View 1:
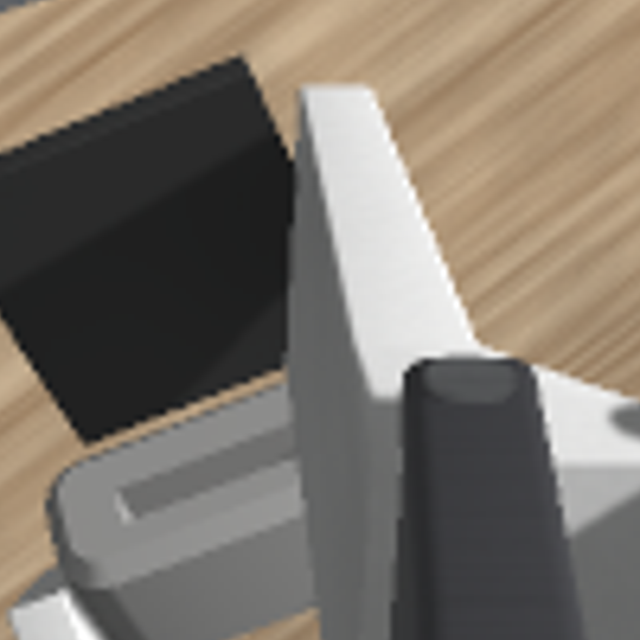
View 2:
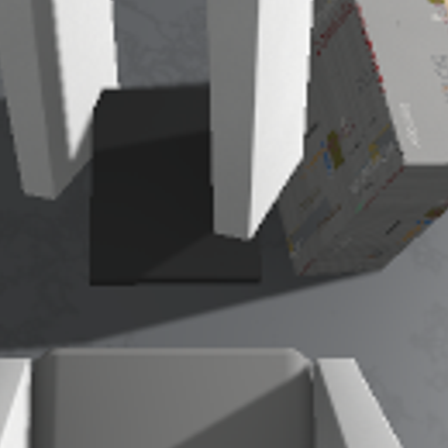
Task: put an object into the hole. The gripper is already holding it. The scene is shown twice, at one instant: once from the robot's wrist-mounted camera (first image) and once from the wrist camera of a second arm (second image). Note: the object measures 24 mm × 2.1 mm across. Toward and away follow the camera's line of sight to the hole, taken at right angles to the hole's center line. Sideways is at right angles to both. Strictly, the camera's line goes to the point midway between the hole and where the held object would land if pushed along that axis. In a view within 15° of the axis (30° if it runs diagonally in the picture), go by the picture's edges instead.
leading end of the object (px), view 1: (223, 382)
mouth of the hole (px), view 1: (261, 452)
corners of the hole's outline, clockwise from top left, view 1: (114, 490), (399, 380), (411, 411), (123, 523)
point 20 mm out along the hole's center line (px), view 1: (187, 314)
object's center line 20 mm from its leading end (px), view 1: (140, 231)
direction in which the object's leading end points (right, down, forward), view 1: [0.31, 0.62, 0.72]
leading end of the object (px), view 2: (175, 282)
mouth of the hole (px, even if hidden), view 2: (175, 358)
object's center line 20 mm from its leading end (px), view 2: (174, 158)
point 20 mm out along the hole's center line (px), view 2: (174, 228)
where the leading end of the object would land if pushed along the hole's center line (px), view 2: (175, 357)
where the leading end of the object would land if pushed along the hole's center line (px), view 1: (263, 456)
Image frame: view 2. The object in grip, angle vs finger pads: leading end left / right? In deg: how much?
right, 20°
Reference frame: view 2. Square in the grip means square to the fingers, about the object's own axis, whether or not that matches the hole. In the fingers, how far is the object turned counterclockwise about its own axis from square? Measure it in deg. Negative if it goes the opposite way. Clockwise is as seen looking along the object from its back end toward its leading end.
13
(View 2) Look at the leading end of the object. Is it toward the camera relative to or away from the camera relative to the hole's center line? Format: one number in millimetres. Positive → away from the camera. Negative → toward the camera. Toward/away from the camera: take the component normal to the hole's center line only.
-1
